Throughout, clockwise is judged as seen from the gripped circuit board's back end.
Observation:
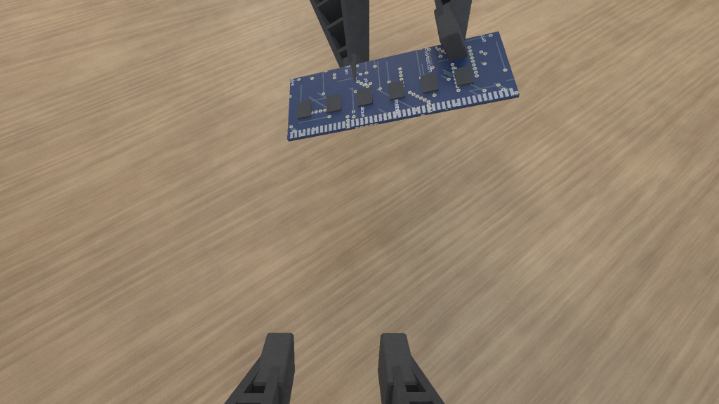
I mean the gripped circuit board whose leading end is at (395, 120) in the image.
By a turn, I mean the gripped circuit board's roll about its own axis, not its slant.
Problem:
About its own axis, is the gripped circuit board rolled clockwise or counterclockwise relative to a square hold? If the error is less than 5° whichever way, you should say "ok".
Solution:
Counterclockwise

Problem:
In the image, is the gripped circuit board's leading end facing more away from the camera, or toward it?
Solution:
Toward
